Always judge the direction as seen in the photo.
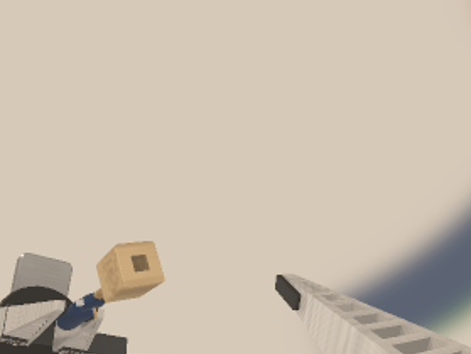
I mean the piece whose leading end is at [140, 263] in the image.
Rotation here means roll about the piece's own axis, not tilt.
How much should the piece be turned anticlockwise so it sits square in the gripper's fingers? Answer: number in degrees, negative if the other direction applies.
-20

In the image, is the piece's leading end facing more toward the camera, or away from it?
toward
